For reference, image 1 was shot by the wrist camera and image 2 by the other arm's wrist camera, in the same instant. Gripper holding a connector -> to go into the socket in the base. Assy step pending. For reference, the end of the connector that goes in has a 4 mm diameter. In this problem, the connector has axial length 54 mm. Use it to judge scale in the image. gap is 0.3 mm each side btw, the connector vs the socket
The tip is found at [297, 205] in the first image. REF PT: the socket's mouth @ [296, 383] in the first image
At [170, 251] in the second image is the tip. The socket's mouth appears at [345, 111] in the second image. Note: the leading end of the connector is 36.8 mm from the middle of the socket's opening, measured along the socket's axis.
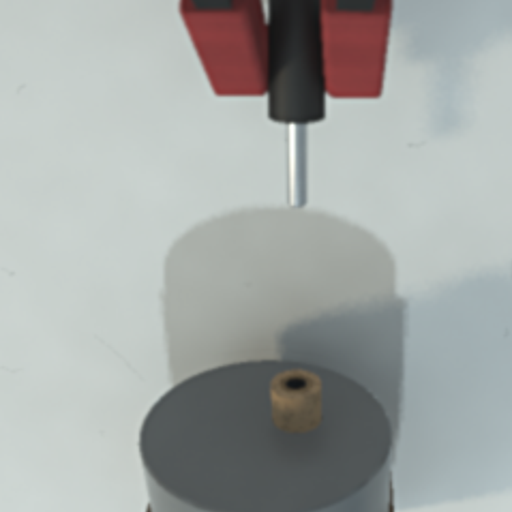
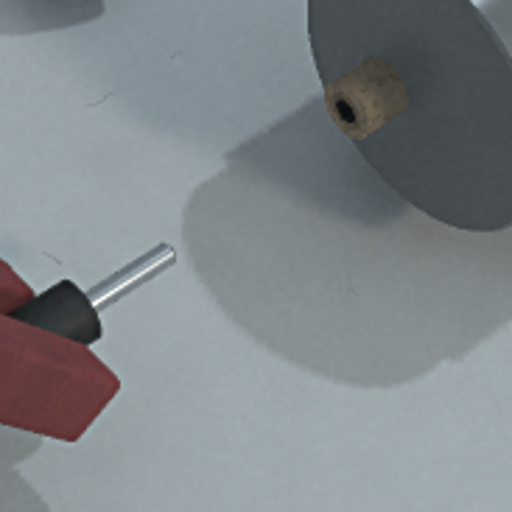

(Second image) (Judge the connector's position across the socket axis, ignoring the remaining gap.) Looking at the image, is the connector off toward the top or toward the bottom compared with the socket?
It's off toward the bottom of the image.
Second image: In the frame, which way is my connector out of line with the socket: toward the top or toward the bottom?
bottom
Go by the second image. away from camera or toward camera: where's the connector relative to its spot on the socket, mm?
away from camera, 6.8 mm
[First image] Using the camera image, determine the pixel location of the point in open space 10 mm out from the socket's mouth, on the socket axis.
[294, 343]
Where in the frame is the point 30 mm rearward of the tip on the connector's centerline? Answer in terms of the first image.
[297, 53]
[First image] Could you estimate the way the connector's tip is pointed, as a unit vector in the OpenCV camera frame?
[-0.03, 0.94, 0.35]
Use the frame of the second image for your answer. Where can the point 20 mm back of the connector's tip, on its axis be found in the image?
[70, 315]
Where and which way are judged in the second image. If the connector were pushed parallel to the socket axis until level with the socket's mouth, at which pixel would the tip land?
[340, 141]
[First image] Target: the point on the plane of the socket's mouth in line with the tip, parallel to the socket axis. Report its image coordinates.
[300, 363]
